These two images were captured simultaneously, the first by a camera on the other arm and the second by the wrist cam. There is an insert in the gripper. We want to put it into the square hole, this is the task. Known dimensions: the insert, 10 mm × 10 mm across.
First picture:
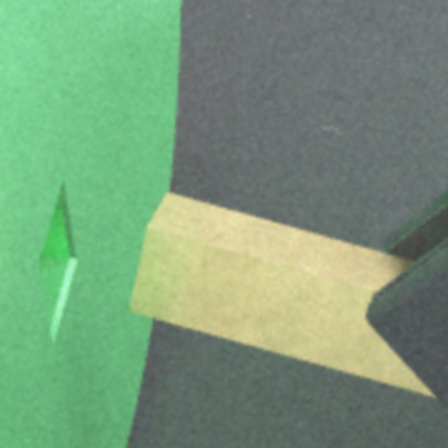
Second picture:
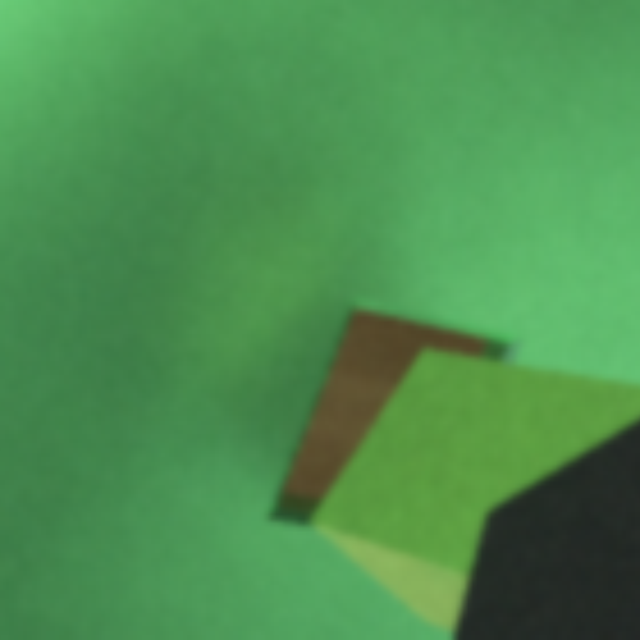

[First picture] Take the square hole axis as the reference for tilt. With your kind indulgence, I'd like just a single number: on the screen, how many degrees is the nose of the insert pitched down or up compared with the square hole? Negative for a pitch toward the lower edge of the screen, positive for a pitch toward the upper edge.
+11.3°
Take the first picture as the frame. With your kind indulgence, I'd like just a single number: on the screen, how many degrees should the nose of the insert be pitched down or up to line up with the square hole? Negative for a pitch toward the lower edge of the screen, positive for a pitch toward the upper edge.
-11.3°
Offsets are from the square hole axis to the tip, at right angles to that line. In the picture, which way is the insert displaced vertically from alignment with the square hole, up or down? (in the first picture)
Up
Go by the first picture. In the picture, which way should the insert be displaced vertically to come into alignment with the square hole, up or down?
Down
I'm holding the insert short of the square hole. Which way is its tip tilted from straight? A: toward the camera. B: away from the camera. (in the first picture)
A
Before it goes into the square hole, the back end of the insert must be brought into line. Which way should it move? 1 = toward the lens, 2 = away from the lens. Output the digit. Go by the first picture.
1
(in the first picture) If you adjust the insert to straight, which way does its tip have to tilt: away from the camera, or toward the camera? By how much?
Away from the camera, 4.1 degrees
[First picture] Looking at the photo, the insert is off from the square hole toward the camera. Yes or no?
No
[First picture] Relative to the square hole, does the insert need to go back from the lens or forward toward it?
Forward toward the lens, 0.6 mm.
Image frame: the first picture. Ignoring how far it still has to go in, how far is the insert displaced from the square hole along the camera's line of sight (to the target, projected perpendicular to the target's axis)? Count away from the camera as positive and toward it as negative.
+0.6 mm
